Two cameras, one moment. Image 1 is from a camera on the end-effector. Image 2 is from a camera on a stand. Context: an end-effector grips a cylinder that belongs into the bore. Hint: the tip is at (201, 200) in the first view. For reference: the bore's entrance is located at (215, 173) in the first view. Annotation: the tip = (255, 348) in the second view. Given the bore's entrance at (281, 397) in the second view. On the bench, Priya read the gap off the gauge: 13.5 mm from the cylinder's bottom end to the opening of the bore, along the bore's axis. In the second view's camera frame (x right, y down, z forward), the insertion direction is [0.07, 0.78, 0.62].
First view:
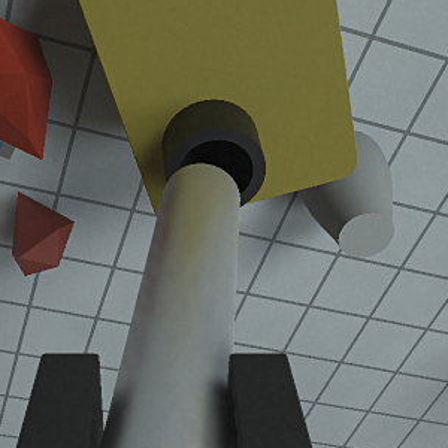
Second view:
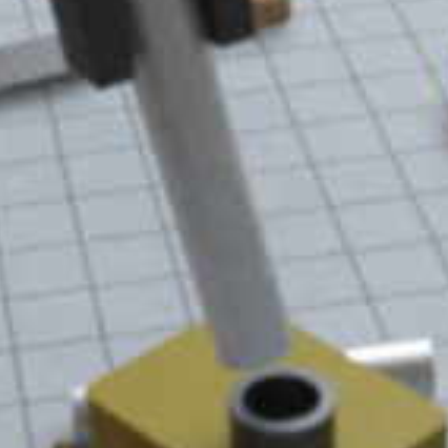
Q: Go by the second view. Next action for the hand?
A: Swing the cylinder's rear end 12.7 deg to the right and 5.3 deg toward the viewer, pivoting on its tip. Move the cylinder 5.1 mm to the right. Then push it straight in.
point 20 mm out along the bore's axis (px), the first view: (225, 224)
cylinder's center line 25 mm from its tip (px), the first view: (193, 254)
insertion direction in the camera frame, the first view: [-0.06, -0.68, 0.73]
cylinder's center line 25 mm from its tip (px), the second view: (225, 247)
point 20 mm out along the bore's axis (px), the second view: (279, 321)
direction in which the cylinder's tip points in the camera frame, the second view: [0.29, 0.80, 0.52]
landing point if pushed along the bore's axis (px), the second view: (257, 399)
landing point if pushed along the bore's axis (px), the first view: (195, 166)
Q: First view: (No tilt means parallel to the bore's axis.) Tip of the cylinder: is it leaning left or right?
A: Right.
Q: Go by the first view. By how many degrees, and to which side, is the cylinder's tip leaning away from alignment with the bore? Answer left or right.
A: 6.9 degrees, right
